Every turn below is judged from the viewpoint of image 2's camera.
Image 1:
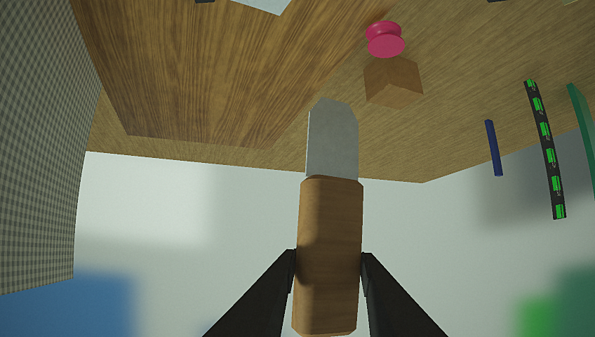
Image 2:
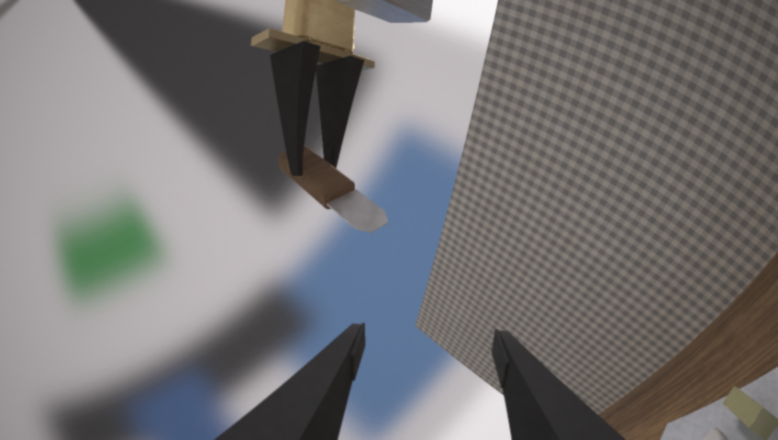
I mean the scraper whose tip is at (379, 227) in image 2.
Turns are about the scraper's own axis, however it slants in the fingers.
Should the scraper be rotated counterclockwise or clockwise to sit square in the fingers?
clockwise
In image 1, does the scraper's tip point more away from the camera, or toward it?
away
